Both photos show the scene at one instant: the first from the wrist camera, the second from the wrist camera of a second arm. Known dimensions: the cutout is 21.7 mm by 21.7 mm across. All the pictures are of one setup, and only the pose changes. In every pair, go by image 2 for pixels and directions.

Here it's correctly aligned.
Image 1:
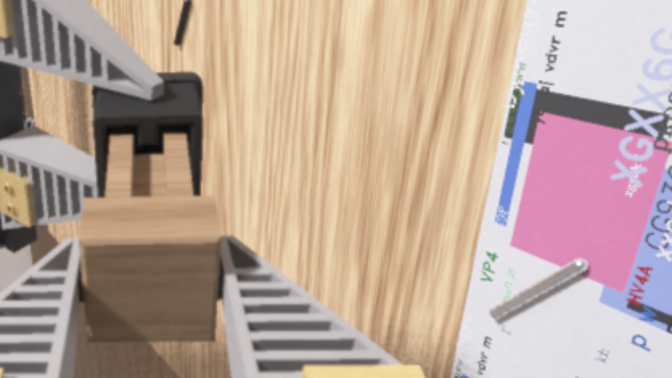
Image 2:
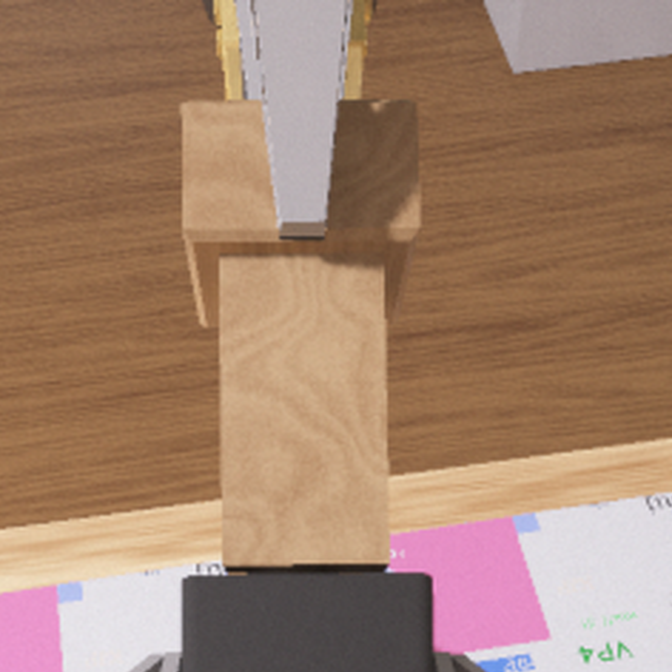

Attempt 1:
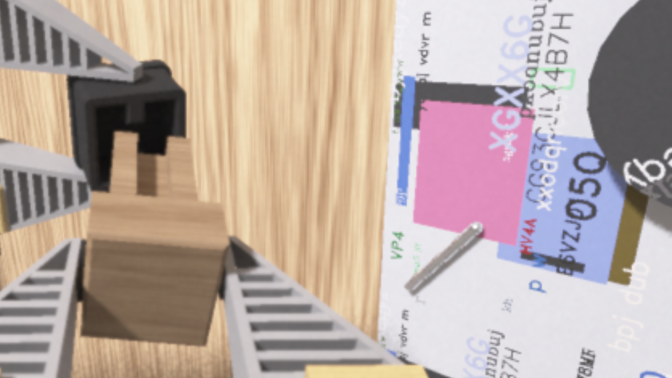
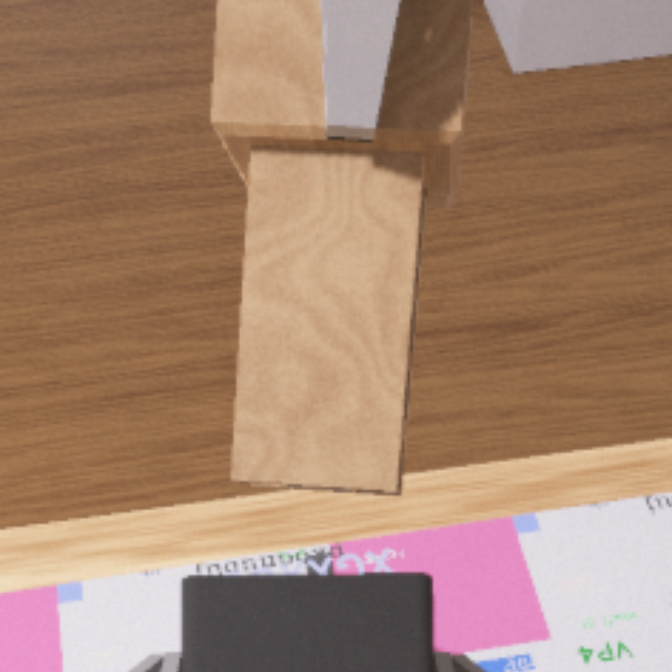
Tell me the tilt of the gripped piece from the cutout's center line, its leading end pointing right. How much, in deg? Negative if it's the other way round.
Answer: -5

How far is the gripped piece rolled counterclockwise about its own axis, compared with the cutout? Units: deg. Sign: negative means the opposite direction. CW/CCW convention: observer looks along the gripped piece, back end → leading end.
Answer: -7

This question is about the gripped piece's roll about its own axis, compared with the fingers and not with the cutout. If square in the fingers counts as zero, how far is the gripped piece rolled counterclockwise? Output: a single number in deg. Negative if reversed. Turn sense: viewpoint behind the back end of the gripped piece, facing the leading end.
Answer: -7
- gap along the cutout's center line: 13 mm

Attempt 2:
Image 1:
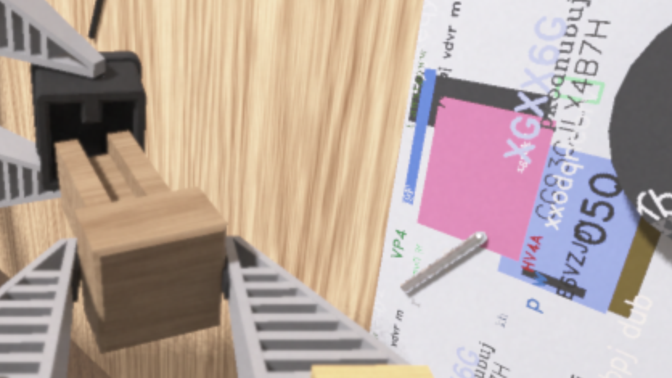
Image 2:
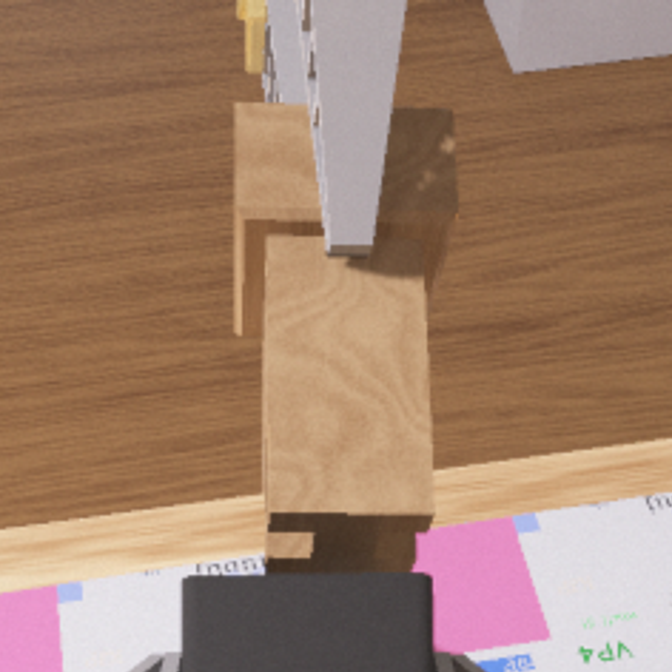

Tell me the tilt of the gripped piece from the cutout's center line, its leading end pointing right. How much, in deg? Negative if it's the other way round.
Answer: 0

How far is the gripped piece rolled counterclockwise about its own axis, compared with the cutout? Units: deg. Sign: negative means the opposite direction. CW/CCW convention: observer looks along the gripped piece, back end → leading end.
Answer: 3

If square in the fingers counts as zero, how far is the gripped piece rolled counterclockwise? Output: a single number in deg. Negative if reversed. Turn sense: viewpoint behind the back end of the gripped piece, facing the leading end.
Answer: 0
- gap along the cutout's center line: 6 mm
